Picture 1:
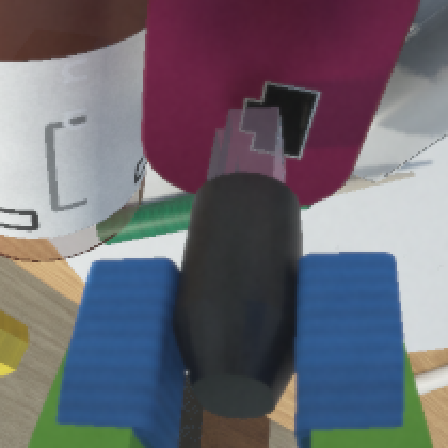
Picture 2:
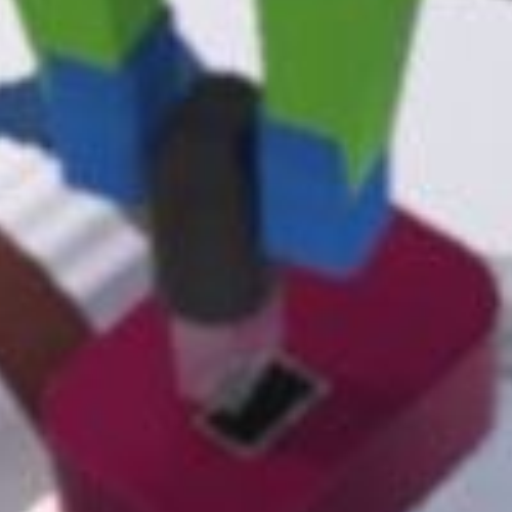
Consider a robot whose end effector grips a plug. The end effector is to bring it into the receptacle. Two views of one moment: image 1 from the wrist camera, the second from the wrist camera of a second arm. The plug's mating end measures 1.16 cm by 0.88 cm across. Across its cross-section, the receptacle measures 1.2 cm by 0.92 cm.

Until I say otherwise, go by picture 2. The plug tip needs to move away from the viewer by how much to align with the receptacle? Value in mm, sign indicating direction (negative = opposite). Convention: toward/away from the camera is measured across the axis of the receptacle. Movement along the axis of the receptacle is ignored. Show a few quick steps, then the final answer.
Picture 2: tip at x=232, y=366, receptacle at x=260, y=403
Picture 1: tip at x=258, y=140, receptacle at x=283, y=122
Let g be the gap along the axis, d the offset away from picture 2's camera, and s the offset to the right in picture 2
s ≈ -2.8 mm
In picture 2 it looks 4.0 mm out along the axis: 0.65 g + 0.76 d + 0.01 s = 4.0
In picture 1 it looks 2.7 mm out along the axis: 0.62 g - 0.64 d - 0.46 s = 2.7
Solving: g = 4.1 mm, d = 1.8 mm
Answer: -1.8
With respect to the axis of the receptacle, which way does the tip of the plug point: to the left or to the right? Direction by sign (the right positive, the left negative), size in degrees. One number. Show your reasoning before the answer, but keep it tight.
Tip at x=232, y=366
30 mm back along its center line: x=218, y=164
If it were straight, that would be at x=218, y=164
The difference has a component of 0.0 px to the right
At about 10.23 px/mm, that's 0.0 / 10.23 = 0.0 mm
Its back end leans asin(0.0 / 30) = 0° that way
Answer: 0
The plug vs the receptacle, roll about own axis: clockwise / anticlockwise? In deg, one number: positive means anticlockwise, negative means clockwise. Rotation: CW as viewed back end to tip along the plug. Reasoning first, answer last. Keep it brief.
Across its tip, its midline runs from x=194, y=354 to x=269, y=379
Matched to the receptacle, that would run from x=201, y=347 to x=263, y=386
So it's rolled about 16° anticlockwise
Answer: 16
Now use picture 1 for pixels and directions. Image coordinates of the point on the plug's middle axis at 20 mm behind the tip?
x=246, y=253
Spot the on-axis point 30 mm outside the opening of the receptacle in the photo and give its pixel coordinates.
x=272, y=296
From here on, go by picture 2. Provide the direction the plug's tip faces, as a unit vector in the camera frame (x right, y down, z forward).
[0.04, 0.62, 0.78]
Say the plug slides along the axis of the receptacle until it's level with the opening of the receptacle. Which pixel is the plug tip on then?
x=233, y=392
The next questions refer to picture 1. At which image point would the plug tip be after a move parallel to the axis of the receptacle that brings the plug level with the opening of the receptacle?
x=260, y=121
